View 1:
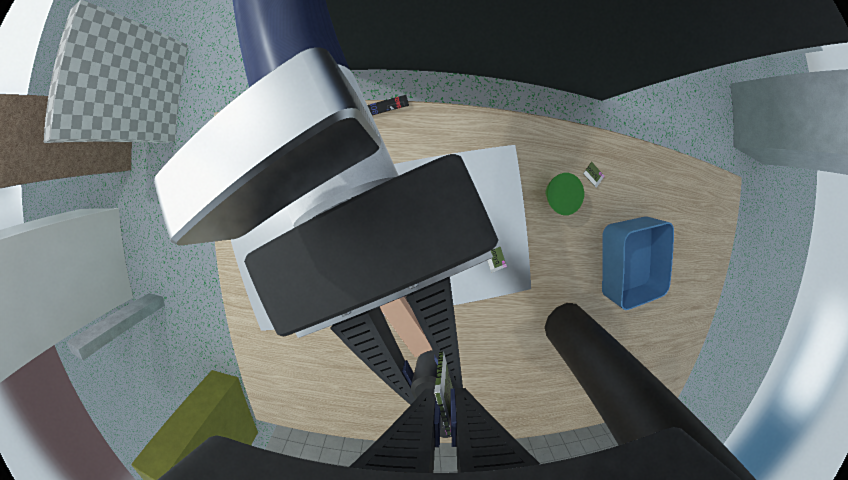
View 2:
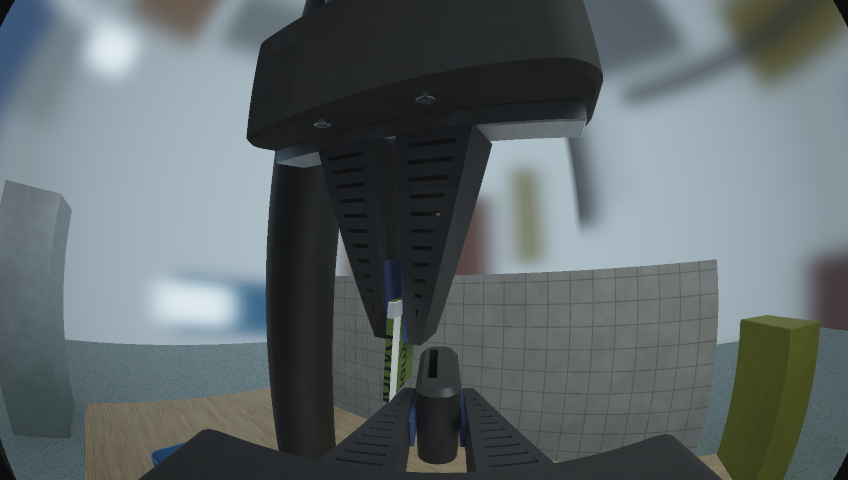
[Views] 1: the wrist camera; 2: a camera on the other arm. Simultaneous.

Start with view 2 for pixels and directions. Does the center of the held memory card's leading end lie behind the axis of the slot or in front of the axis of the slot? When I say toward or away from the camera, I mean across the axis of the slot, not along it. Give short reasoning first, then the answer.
View 2: leading end at x=398, y=386, slot at x=433, y=362
View 1: leading end at x=446, y=372, slot at x=443, y=412
Let g be the gap along the axis, d the offset away from view 2's camera, and s the offset to the right in view 2
s ≈ -13.0 mm
In view 2 it looks -8.7 mm out along the axis: 0.89 g + 0.46 d + 0.03 s = -8.7
In view 1 it looks 1.4 mm across the axis (right is positive): 0.47 d - 0.88 s = 1.4
Solving: g = 1.7 mm, d = -21.4 mm
Answer: In front
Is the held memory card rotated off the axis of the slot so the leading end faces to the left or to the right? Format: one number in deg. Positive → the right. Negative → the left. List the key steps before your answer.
Leading end at x=398, y=386
20 mm back along its center line: x=402, y=332
If it were straight, that would be at x=396, y=334
The difference has a component of 5.7 px to the right
At about 3.11 px/mm, that's 5.7 / 3.11 = 1.8 mm
Its back end leans asin(1.8 / 20) = 5° that way, so its leading end points to the left
Answer: -5
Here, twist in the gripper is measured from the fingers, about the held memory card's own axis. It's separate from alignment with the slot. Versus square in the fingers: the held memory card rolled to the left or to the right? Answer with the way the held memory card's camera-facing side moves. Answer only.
Right
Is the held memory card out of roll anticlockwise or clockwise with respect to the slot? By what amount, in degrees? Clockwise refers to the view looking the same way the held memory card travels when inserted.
11 degrees clockwise
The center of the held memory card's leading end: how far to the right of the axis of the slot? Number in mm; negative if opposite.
-13.0
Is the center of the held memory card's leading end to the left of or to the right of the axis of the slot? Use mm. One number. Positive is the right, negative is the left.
-13.0
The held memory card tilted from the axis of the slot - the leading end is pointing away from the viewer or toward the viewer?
Toward
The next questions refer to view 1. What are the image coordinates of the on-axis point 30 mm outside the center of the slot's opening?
x=442, y=449
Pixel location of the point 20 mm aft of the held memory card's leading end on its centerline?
x=445, y=397
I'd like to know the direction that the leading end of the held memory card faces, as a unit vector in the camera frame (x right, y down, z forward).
[0.10, -0.13, 0.99]
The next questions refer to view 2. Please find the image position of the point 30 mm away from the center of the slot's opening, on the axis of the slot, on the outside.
x=432, y=292
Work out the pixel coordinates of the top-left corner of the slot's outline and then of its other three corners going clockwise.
x=429, y=349, x=437, y=349, x=437, y=377, x=427, y=377
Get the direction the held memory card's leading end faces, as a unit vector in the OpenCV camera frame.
[-0.08, 1.00, -0.03]
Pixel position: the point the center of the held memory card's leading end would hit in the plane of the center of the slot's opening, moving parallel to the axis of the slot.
x=398, y=390
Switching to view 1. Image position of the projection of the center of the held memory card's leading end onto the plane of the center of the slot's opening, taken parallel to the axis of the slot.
x=446, y=371
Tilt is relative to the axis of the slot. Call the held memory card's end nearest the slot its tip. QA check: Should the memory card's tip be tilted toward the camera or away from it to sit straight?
The tip should be tilted 7° away from the camera.
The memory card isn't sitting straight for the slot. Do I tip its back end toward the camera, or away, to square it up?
Toward
